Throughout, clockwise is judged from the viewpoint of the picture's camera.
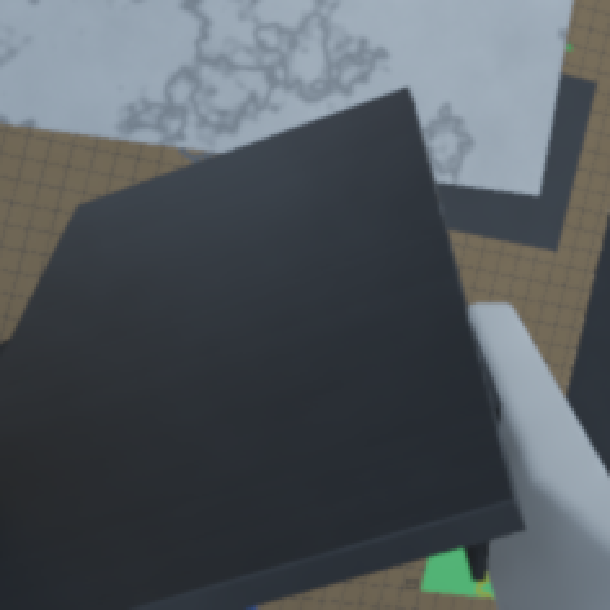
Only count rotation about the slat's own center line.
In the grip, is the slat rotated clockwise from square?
No
